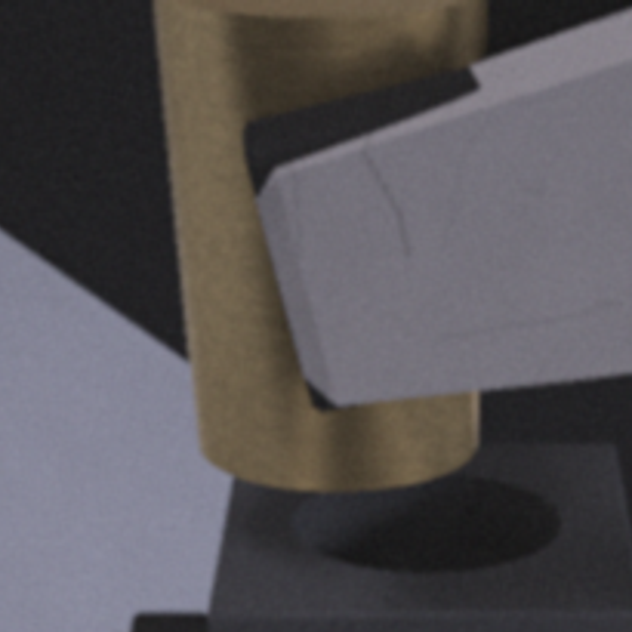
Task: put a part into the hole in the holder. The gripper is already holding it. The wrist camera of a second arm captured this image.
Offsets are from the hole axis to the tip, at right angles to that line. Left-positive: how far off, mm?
6.7 mm
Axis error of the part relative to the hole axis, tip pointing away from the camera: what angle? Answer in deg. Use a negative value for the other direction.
0
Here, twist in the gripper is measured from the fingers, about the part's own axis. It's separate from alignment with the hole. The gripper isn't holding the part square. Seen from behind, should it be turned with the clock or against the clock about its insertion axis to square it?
It should be turned against the clock.
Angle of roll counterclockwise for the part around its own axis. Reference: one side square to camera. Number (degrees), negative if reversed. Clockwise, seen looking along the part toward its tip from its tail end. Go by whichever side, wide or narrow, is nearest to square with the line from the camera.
-5
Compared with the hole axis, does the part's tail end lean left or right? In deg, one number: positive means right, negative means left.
0
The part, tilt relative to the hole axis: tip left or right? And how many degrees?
0 degrees
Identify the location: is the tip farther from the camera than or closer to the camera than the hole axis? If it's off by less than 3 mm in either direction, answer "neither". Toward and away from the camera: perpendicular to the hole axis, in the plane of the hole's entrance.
neither
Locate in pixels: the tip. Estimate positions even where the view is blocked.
(337, 441)
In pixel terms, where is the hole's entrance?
(426, 520)
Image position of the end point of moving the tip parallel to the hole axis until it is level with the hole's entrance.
(341, 526)
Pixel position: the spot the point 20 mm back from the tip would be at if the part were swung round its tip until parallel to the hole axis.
(327, 178)
